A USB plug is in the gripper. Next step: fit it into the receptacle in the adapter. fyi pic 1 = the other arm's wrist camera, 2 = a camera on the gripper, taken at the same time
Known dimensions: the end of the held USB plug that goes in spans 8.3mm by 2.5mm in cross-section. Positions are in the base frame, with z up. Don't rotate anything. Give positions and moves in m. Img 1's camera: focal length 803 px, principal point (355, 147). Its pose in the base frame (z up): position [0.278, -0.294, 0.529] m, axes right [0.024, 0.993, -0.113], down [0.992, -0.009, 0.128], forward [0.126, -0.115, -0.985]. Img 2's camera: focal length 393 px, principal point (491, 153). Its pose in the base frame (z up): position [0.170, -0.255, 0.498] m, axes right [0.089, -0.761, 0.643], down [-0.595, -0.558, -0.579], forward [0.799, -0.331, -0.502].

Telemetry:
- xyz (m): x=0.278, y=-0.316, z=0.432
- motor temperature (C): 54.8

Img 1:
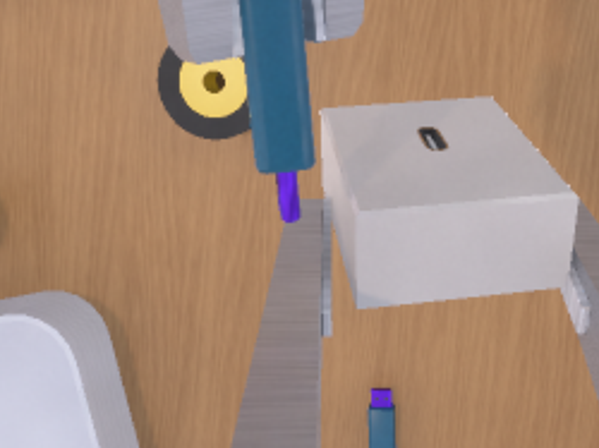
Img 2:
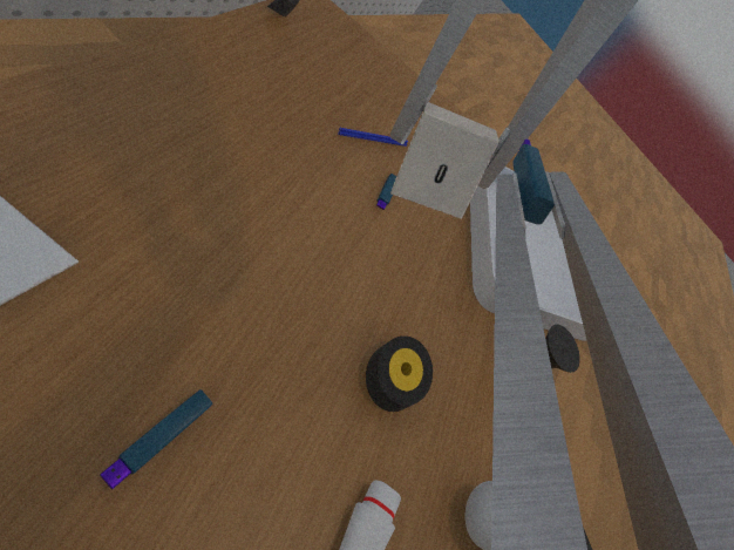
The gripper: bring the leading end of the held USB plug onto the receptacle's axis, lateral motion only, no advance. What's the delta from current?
x=-0.009, y=0.018, z=-0.029
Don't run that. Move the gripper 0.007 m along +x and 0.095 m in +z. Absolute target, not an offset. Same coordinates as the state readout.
x=0.285, y=-0.316, z=0.527
